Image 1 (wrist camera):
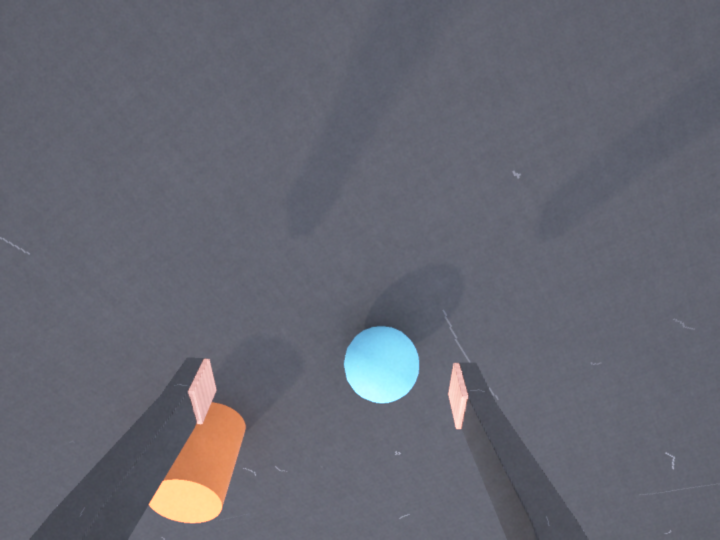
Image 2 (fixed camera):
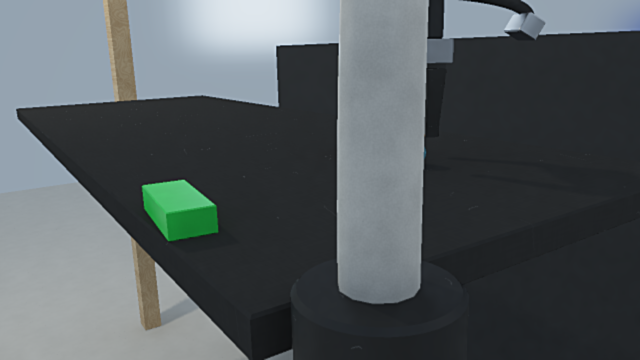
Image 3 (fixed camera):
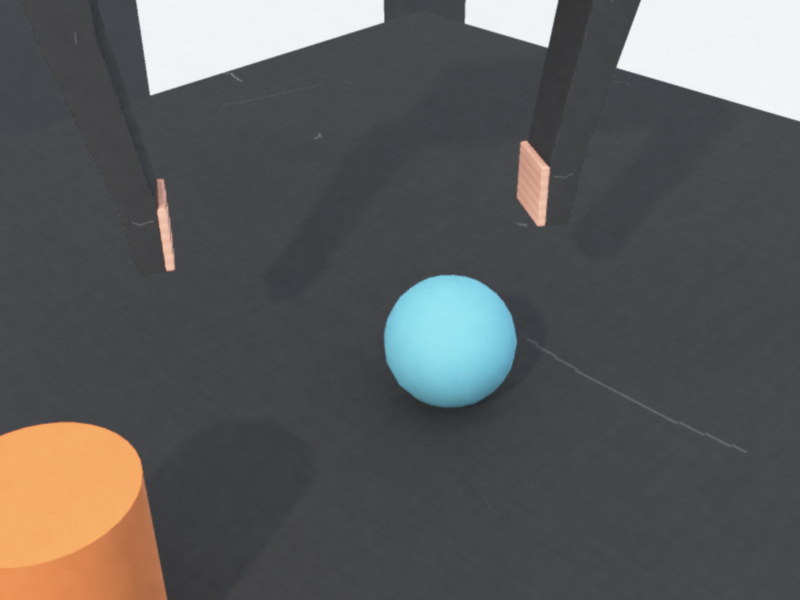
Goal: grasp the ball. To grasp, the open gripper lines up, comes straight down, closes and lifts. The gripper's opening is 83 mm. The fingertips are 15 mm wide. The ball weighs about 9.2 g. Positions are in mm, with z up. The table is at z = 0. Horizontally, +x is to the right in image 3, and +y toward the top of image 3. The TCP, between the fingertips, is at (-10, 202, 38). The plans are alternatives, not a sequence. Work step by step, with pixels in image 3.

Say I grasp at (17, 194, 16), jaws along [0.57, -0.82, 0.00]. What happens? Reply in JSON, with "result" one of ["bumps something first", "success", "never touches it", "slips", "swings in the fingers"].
Open fingertips: (374, 256) and (594, 421)
Their height above the table: 16 mm
Way in: clear.
The fingers overlap it by 14 mm from their tips.
Width at the pads: 30 mm
Once gripped, the pads press on it about 10° from head-on.
Weight: about 9.2 g
Center of mass: (449, 341), 6 mm horizontally from the middle of where it's gripped
The pads can hold that.
Answer: {"result": "success"}

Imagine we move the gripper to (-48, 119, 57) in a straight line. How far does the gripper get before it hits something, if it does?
Path of the gripper's tip: (356, 232) to (82, 392)
Height above the table: 38 mm to 57 mm
Nothing is in the way.
Answer: All the way

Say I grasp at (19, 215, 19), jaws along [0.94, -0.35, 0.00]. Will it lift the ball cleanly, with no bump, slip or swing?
Open fingertips: (326, 246) and (642, 305)
Their height above the table: 19 mm
Way in: clear.
Between the pads: nothing. They close 3 mm to the side of it.
Answer: No.
